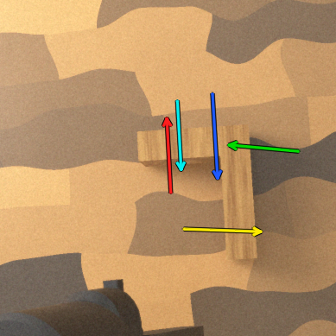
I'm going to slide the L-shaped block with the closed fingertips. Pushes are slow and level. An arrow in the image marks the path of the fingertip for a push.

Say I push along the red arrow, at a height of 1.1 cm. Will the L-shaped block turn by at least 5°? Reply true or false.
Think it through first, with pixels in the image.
The push goes from [170, 192] to [166, 118].
In the image, it goes mostly up.
The center of mass is at [216, 175].
The push's line passes left of the center of mass.
Pushing up, left of the center of mass, turns it clockwise.
Answer: true
